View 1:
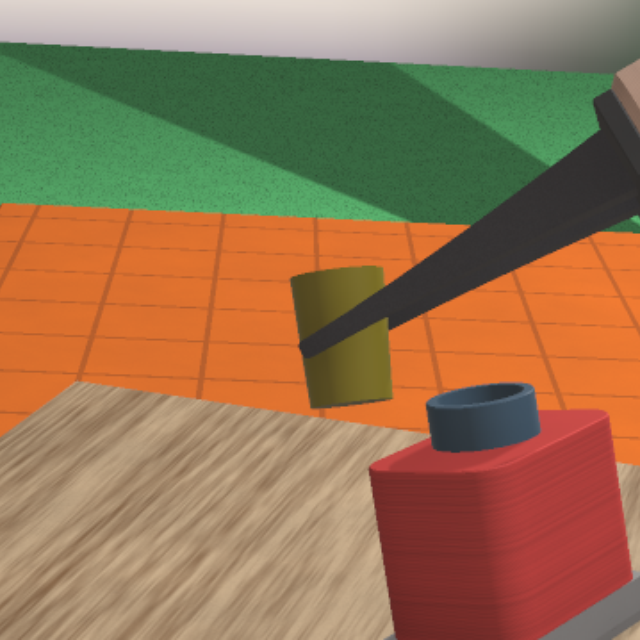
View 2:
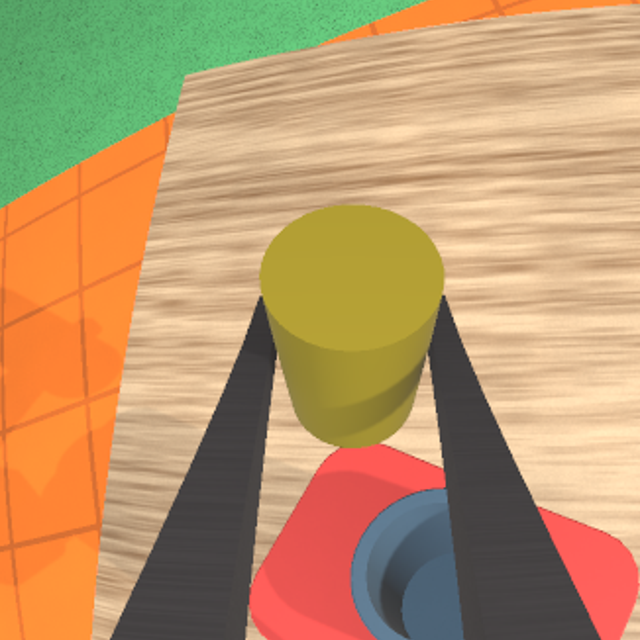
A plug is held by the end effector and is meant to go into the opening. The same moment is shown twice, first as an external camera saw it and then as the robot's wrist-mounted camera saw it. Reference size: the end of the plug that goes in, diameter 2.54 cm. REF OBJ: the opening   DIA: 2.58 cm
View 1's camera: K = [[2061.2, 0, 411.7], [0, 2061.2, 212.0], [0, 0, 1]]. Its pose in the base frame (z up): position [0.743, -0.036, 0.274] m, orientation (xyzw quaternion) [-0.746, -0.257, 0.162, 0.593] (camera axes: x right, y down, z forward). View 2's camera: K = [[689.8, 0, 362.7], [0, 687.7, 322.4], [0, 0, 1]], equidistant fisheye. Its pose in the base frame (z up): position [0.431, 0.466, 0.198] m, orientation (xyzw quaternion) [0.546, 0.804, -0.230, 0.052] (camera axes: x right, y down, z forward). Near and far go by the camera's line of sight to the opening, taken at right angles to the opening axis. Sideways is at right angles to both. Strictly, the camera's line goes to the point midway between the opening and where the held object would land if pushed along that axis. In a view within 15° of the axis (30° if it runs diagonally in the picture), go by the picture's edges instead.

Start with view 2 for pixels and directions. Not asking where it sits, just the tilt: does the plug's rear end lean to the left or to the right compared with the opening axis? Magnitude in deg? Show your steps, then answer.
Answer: Leading end at [352, 391]
30 mm back along its center line: [352, 300]
If it were straight, that would be at [307, 302]
The difference has a component of 40.3 px to the right
At about 6.5 px/mm, that's 40.3 / 6.5 = 6.2 mm
Its rear end leans asin(6.2 / 30) = 12° that way, so its leading end points to the left
So: 12 degrees right
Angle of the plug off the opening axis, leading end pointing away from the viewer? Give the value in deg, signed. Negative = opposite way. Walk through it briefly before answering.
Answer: Leading end at [352, 391]
30 mm back along its center line: [352, 300]
If it were straight, that would be at [307, 302]
The difference has a component of 15.0 px toward the viewer
At about 5.1 px/mm, that's 15.0 / 5.1 = 2.9 mm
Its rear end leans asin(2.9 / 30) = 6° that way, so its leading end points away from the viewer
So: 6
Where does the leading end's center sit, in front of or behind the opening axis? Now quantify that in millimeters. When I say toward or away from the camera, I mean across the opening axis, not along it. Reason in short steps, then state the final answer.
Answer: View 2: leading end at [352, 391], opening at [439, 572]
View 1: leading end at [351, 403], opening at [479, 394]
Let g be the gap along the axis, d the offset away from view 2's camera, and s the offset to the right in view 2
s ≈ 1.4 mm
In view 2 it looks 37.6 mm out along the axis: 0.24 g + 0.97 d - 0.02 s = 37.6
In view 1 it looks 2.9 mm out along the axis: 0.98 g - 0.06 d + 0.17 s = 2.9
Solving: g = 5.0 mm, d = 37.6 mm
So: 37.6 mm behind
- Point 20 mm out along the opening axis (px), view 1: [469, 326]
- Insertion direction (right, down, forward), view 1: [0.15, 0.98, 0.09]
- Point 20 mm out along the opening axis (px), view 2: [423, 543]
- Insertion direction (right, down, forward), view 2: [0.22, 0.54, 0.81]
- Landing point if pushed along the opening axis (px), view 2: [358, 403]
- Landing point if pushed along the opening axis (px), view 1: [354, 420]
